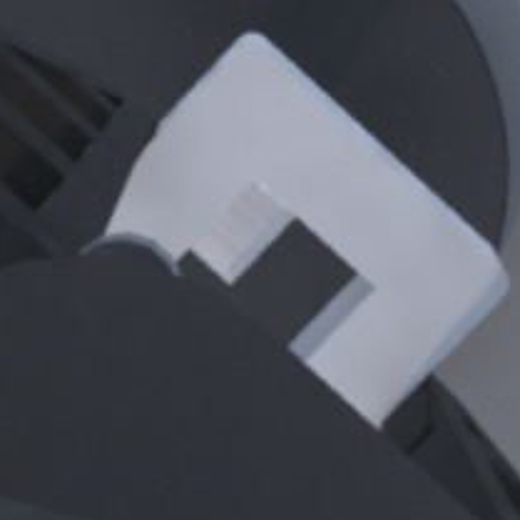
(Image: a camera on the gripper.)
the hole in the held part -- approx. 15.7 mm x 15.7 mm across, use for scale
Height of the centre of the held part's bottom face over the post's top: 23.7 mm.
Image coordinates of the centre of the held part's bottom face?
(260, 265)
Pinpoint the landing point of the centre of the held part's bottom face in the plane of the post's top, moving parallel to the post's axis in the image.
(267, 207)
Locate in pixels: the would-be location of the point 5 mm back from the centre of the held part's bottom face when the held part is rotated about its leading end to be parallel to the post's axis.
(258, 280)
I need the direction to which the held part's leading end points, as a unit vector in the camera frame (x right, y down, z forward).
[-0.02, -0.10, 0.99]
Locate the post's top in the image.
(226, 210)
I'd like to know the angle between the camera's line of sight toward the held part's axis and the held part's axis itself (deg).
17.4°
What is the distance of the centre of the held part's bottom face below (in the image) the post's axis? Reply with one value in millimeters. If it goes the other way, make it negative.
0
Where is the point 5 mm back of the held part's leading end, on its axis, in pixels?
(259, 280)
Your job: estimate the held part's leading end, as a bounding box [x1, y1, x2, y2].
[18, 25, 501, 496]
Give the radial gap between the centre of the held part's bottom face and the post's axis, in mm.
5 mm
